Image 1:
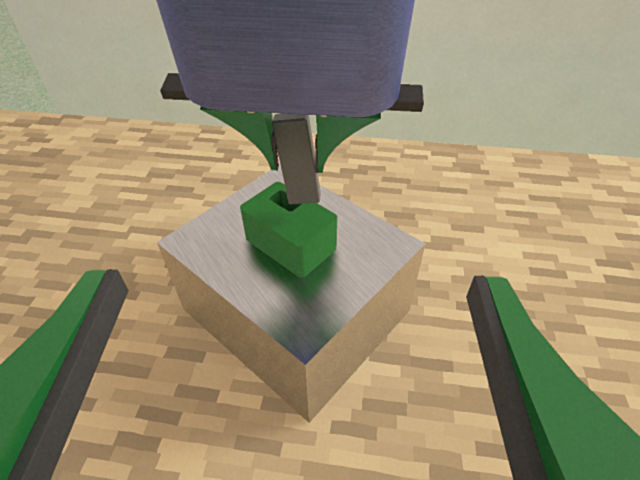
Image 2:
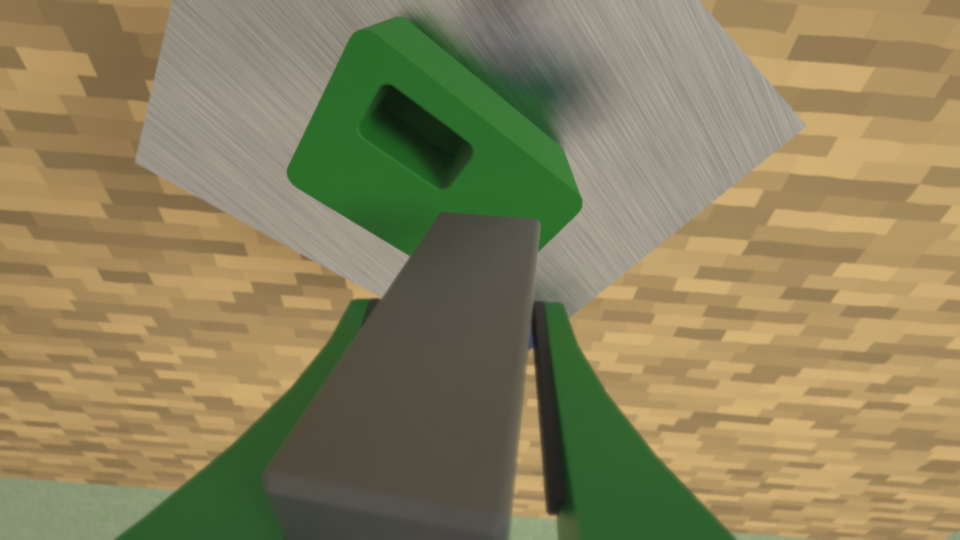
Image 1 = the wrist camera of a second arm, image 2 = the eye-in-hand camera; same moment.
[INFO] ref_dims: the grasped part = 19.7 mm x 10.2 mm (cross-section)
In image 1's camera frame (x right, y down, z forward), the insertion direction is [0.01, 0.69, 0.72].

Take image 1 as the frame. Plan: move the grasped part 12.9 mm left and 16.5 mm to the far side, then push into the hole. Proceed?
No. Swing the grasped part's tail end 6.4° right and 6.6° to the near side, pivoting on its tip. Roll it 36.9° clockwise, as seen from its tail end. Then make that move, and guide it straight in.
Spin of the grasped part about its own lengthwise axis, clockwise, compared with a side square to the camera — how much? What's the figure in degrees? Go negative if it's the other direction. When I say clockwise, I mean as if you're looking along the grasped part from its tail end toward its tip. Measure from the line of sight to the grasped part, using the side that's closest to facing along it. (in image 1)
+12.4
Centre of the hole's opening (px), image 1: (285, 200)
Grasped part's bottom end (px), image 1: (305, 199)
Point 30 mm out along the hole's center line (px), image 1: (282, 163)
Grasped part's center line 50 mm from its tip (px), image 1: (291, 125)
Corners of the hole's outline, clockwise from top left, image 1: (267, 197), (280, 189), (303, 202), (290, 212)
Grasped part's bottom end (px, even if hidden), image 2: (488, 237)
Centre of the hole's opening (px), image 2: (415, 141)
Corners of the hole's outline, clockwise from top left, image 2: (383, 79), (476, 149), (443, 193), (354, 132)
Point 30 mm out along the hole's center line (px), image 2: (380, 209)
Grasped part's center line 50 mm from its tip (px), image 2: (404, 475)
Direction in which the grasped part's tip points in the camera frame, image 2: [0.17, -0.50, 0.85]
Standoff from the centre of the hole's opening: 13.7 mm
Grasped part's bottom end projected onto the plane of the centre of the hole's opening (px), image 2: (490, 205)
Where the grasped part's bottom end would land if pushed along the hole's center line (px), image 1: (305, 215)
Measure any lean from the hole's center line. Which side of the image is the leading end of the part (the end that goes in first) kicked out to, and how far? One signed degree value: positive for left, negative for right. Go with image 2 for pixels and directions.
-8.5°
